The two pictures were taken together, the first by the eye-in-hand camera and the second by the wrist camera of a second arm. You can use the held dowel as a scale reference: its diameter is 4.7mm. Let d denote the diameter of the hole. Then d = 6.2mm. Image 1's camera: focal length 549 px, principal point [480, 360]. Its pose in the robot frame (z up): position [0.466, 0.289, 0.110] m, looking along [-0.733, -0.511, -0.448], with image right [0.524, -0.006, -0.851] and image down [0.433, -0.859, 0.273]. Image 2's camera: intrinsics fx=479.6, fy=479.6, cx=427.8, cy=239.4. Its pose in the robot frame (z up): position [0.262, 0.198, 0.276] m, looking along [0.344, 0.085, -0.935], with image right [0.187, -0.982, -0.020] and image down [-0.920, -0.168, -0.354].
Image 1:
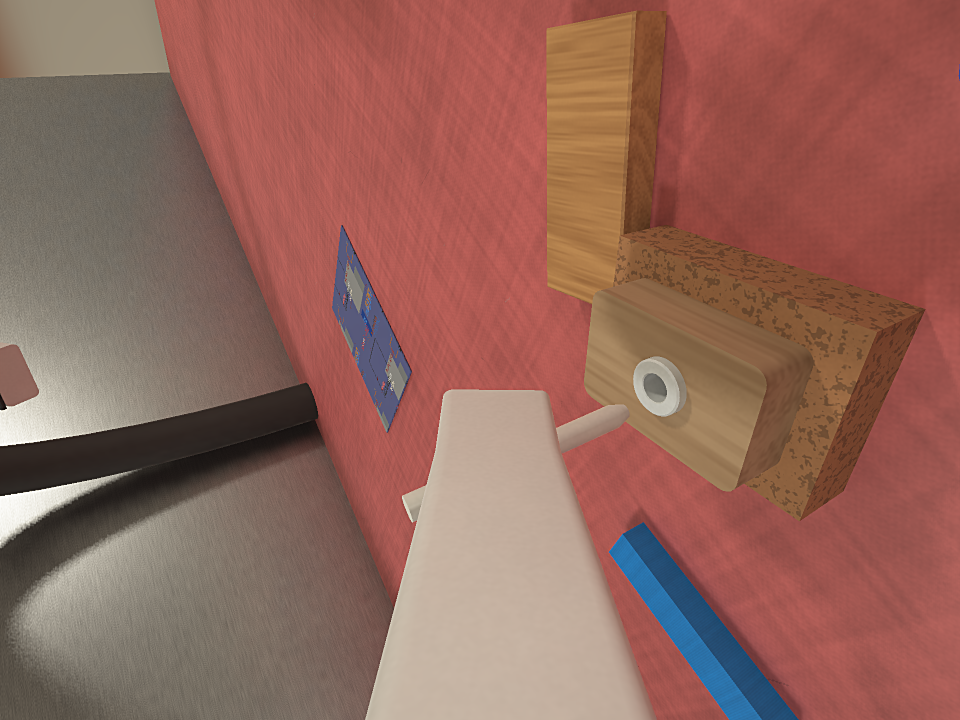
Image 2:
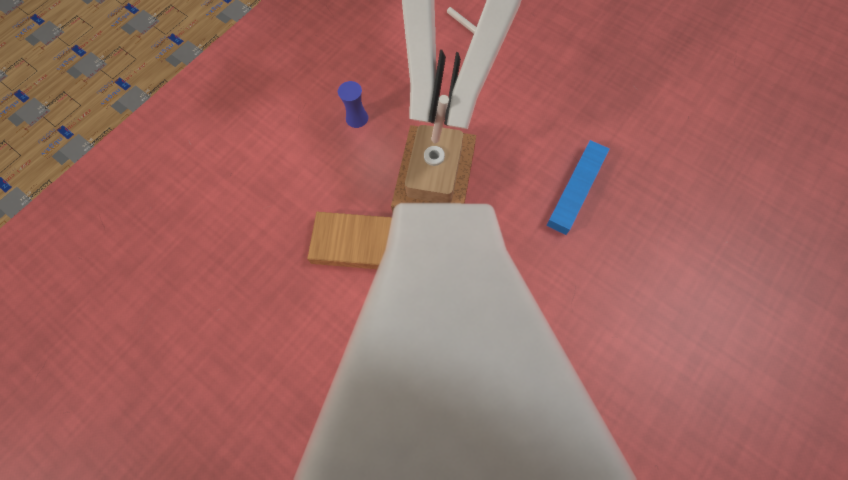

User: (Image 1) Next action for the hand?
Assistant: Swing the held dowel's rear end 9° toward the viewer, pivoting on its tip. Shift the held dowel 1.9 mm toward the top of the picture and 1.6 mm away from the viewer. Then push it straight in.
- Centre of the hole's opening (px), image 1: [654, 388]
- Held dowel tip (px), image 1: [625, 411]
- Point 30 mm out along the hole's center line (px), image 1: [534, 438]
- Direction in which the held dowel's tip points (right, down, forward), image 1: [0.89, -0.33, 0.31]
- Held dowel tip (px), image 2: [435, 141]
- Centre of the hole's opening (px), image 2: [434, 154]
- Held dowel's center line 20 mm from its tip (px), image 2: [438, 124]
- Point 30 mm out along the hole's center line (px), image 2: [433, 124]
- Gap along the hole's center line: 10.5 mm
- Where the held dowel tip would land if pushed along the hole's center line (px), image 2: [435, 150]
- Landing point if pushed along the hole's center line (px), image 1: [663, 394]

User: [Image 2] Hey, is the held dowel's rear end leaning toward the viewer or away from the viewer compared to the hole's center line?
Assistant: Toward
